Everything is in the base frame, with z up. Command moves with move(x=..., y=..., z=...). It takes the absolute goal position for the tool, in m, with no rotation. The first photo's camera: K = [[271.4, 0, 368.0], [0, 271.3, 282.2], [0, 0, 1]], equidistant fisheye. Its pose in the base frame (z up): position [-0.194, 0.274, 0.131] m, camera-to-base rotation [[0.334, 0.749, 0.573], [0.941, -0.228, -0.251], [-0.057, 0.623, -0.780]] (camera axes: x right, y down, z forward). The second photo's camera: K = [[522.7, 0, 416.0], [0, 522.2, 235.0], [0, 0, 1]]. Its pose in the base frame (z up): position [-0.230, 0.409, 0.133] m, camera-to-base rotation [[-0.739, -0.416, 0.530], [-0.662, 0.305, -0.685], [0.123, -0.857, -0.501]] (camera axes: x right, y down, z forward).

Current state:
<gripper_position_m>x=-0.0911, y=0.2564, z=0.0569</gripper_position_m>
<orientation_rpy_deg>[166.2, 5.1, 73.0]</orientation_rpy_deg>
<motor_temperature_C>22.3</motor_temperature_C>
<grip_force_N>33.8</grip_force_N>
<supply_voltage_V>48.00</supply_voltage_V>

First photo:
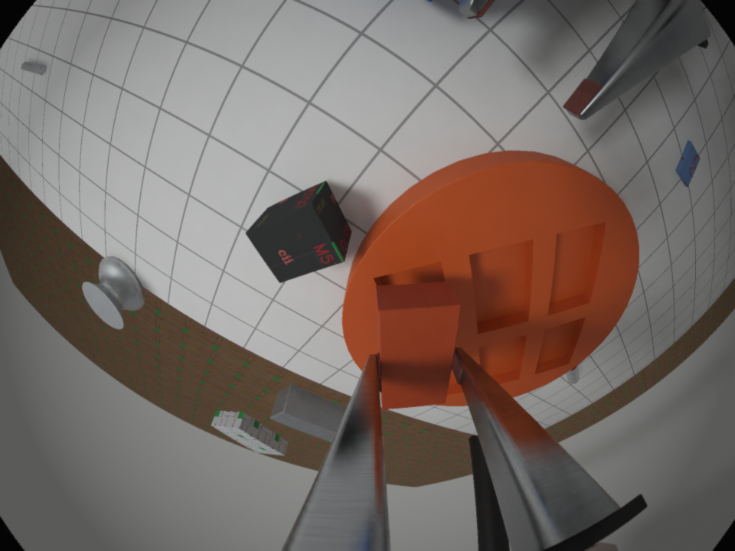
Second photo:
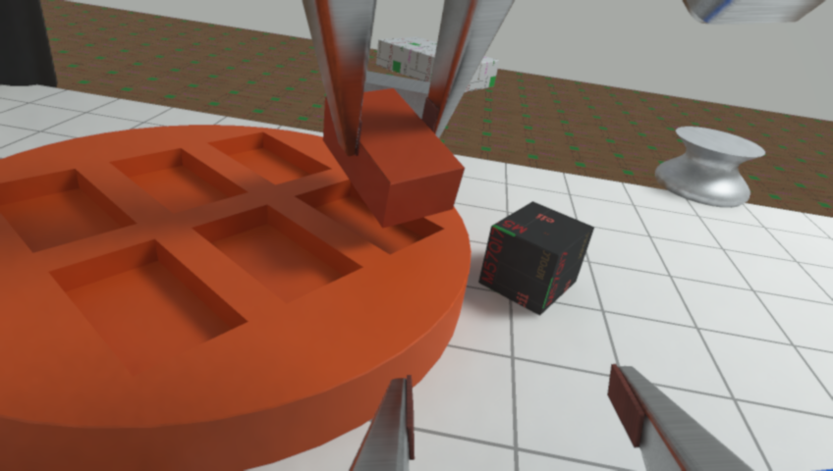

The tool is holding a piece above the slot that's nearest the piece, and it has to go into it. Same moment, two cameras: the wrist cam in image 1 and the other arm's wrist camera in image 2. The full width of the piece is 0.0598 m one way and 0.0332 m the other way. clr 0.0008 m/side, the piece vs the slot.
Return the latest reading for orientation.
[166.2, 5.1, 73.0]

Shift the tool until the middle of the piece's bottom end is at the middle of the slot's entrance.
move(x=-0.0889, y=0.2626, z=0.0392)
